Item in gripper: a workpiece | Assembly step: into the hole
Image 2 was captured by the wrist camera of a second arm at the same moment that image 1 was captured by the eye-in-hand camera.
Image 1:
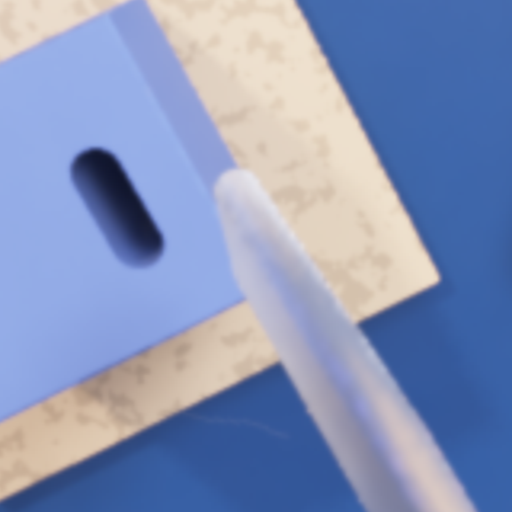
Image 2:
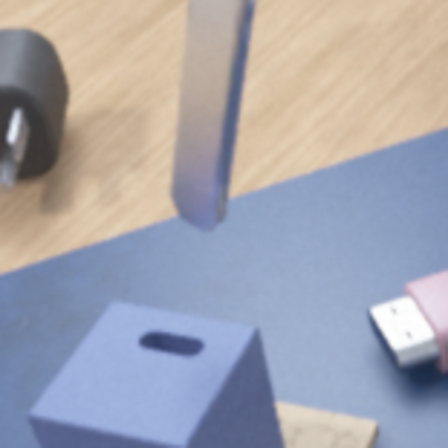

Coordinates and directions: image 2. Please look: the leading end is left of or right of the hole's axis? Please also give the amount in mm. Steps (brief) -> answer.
Leading end at (195, 222), hole at (171, 343)
Gap along the axis ≈ 20.3 mm
Pushed straight in, it lands at (215, 304)
Its miss has a component of 53.1 px right
Scale that way ≈ 5.11 px/mm
Offset = 53.1 / 5.11 = 10.4 mm
Answer: 10.4 mm right
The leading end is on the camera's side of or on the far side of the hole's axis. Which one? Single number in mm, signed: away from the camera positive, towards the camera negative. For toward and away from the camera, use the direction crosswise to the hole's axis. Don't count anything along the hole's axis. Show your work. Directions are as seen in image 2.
Leading end at (195, 222), hole at (171, 343)
Gap along the axis ≈ 20.3 mm
Pushed straight in, it lands at (215, 304)
Its miss has a component of 27.6 px away from the camera
Scale that way ≈ 3.26 px/mm
Offset = 27.6 / 3.26 = 8.5 mm
Answer: 8.5
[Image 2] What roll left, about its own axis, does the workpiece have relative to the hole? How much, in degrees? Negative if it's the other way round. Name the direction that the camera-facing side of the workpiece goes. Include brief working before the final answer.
Across its leading end, its midline runs from (180, 212) to (210, 231)
Matched to the hole, that would run from (177, 214) to (213, 229)
So it's rolled about 15° left
Answer: 15
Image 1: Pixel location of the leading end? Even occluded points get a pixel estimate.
(237, 217)
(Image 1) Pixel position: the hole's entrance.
(117, 208)
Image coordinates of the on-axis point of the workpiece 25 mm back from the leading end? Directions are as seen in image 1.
(300, 317)
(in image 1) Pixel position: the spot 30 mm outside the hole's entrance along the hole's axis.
(83, 265)
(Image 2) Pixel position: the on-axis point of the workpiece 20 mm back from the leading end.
(206, 129)
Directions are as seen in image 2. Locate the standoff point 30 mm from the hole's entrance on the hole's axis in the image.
(134, 218)
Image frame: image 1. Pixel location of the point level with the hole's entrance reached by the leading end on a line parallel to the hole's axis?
(245, 184)
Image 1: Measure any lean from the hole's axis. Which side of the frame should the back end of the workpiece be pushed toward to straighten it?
Left
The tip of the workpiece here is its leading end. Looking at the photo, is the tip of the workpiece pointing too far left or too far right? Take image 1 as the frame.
It's pointing too far left.
